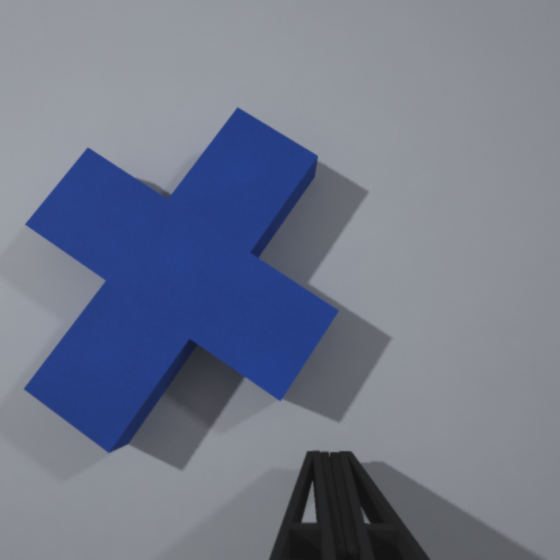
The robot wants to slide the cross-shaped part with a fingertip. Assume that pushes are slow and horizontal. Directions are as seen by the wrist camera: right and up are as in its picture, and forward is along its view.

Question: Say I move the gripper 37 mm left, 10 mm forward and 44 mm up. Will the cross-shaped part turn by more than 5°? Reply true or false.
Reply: false
